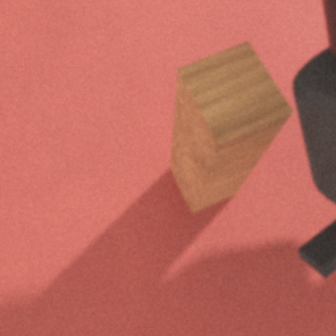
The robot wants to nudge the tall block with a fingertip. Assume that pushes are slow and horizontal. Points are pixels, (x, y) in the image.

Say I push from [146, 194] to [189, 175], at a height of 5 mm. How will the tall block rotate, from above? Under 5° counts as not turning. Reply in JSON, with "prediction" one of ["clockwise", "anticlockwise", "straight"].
{"prediction": "clockwise"}
